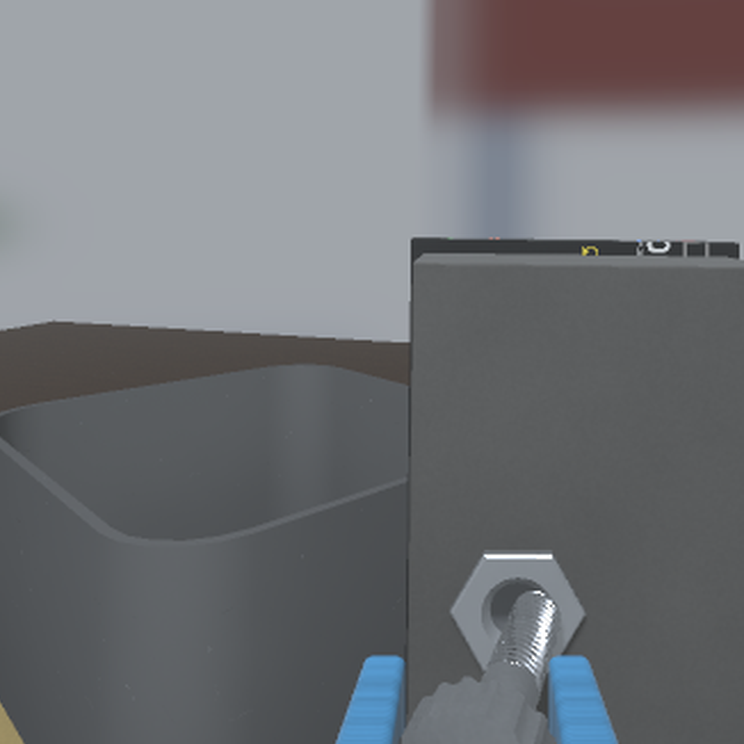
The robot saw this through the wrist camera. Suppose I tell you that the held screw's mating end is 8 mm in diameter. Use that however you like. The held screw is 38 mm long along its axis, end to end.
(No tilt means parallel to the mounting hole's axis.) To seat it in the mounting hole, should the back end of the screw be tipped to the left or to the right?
right
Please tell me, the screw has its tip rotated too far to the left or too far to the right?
Too far to the right.
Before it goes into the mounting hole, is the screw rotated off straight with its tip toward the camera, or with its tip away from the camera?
It's rotated with its tip away from the camera.
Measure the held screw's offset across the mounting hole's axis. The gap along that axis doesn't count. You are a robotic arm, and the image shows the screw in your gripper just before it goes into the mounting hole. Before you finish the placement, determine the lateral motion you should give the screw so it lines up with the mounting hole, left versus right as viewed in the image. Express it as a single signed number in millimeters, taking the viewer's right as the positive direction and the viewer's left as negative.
-3 mm
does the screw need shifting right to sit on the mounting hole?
no
